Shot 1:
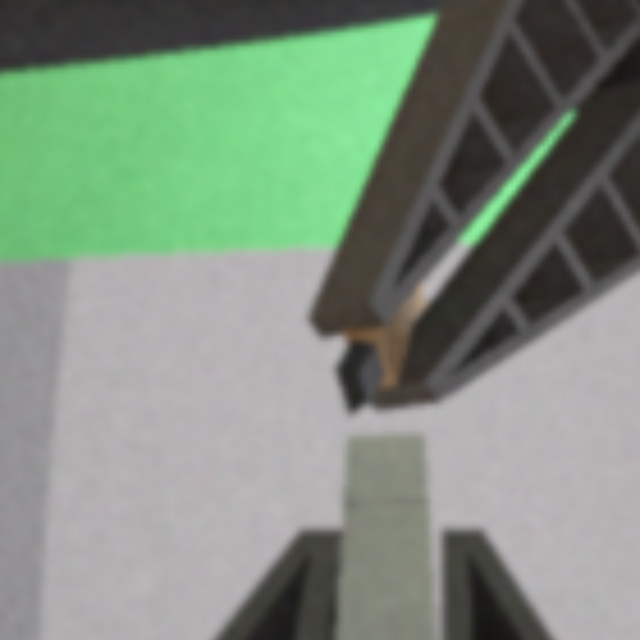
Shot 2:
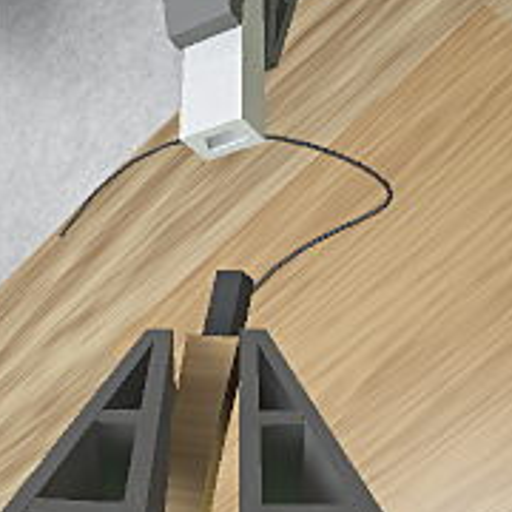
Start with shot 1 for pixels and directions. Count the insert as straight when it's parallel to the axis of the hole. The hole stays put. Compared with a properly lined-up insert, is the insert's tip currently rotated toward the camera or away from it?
The tip is rotated 6° toward the camera.
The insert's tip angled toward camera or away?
toward
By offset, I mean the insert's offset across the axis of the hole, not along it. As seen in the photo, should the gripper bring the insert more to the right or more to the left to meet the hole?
It should bring it more to the right.
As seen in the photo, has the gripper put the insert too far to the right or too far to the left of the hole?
It has put it too far to the left.
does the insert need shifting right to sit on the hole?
yes
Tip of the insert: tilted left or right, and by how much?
Left by 10°
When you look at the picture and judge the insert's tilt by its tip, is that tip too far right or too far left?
The tip is too far left.
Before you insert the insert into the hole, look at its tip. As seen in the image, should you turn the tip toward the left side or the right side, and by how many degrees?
The right side, 10 degrees
